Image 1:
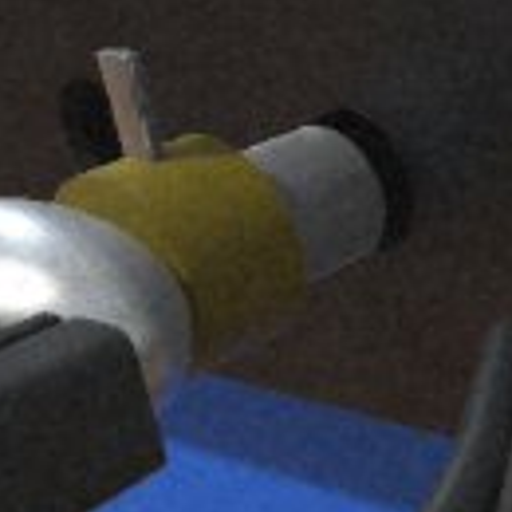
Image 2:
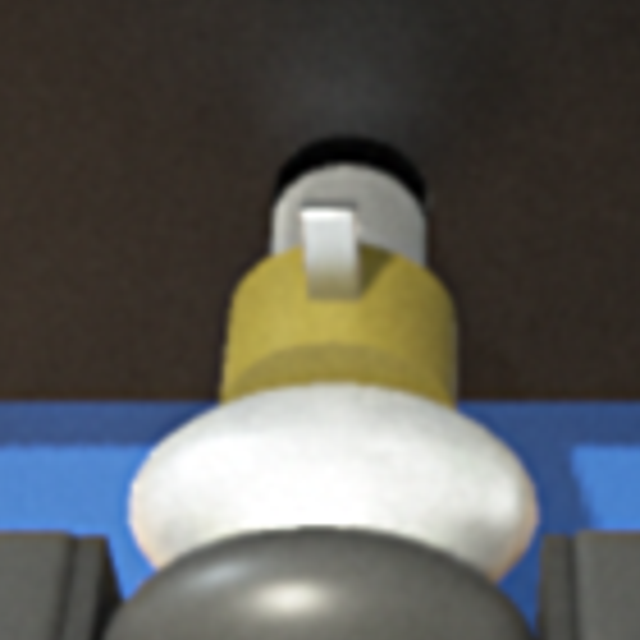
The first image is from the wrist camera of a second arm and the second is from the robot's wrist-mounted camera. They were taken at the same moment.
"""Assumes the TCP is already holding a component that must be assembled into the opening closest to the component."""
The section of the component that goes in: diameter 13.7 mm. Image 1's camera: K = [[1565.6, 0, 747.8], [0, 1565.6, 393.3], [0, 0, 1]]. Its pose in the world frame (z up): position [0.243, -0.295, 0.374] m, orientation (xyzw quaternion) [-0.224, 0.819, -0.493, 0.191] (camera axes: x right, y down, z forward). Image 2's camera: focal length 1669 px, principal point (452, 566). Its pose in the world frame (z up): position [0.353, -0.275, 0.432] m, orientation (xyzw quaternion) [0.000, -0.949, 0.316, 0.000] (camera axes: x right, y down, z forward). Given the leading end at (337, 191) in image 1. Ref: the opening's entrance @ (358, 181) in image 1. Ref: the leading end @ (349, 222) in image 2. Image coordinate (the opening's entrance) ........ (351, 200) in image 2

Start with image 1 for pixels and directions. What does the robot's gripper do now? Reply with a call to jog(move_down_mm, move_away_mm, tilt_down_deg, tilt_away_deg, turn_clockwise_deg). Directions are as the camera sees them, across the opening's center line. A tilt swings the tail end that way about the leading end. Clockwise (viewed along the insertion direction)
jog(-0.1, -0.1, 0, 0, 0)
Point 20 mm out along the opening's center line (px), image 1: (197, 251)
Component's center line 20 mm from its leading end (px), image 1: (170, 263)
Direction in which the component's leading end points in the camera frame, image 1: [0.55, -0.41, 0.72]
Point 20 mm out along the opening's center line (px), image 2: (342, 357)
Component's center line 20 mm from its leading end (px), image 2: (340, 382)
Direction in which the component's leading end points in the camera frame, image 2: [0.00, -0.80, 0.60]
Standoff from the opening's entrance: 2.9 mm
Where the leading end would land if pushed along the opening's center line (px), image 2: (350, 201)
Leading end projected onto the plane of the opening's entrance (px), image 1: (358, 181)

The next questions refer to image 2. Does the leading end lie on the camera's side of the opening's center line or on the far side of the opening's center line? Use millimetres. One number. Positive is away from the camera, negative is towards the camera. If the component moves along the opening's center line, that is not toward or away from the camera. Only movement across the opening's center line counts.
0.1

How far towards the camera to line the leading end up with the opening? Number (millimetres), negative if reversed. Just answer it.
0.1
